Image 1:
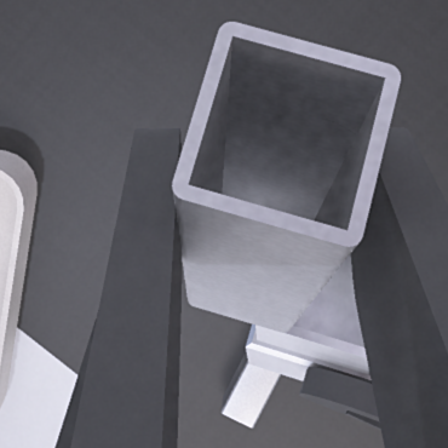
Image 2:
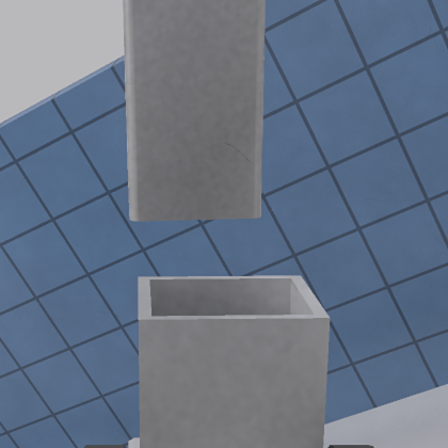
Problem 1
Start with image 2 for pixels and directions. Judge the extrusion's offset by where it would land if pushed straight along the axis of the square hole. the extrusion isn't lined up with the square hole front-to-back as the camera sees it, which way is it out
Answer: back, away from the camera
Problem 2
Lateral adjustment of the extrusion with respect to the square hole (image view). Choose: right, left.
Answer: Right
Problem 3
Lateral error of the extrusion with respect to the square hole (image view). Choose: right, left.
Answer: Left
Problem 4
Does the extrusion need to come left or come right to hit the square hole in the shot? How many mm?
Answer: Right, 4.1 mm
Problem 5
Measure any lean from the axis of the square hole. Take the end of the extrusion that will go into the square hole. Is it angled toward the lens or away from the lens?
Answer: Away from the lens
